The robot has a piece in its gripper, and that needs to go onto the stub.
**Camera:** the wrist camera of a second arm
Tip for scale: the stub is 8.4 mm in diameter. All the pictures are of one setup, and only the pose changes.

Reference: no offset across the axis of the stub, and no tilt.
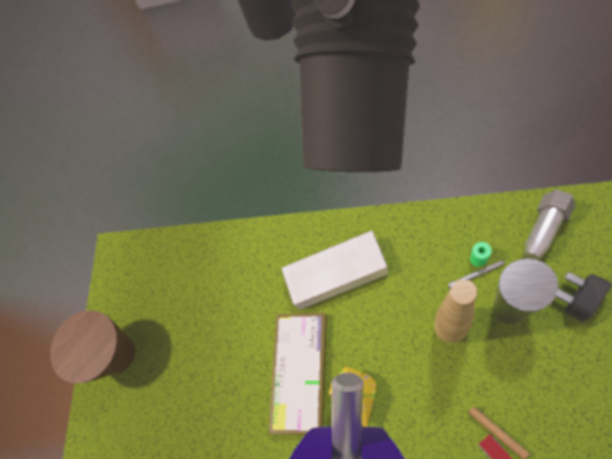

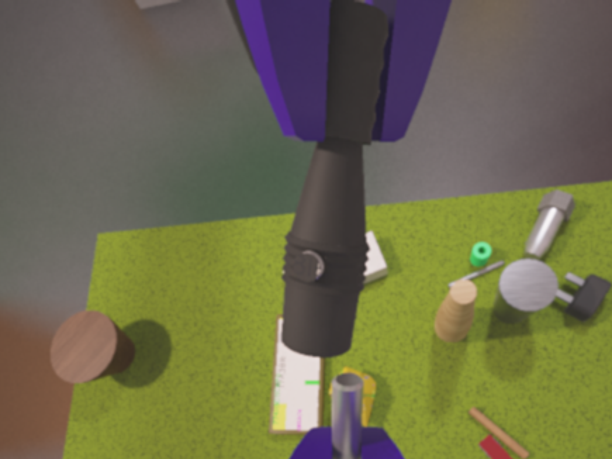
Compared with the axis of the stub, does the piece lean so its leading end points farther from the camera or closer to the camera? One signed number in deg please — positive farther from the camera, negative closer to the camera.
-4.1
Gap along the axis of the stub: 6 mm

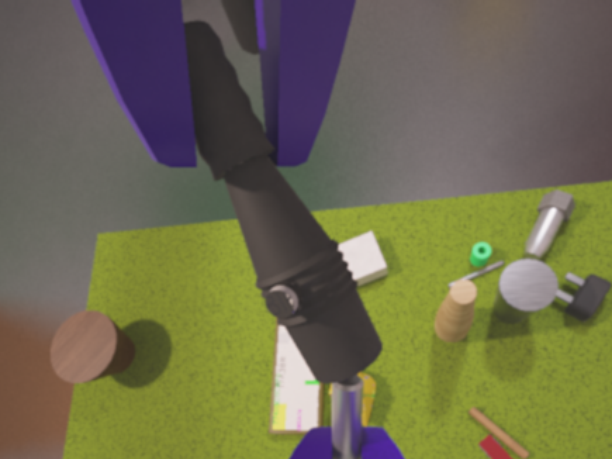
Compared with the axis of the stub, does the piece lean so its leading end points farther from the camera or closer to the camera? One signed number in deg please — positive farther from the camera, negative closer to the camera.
-3.7
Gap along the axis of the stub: 6 mm
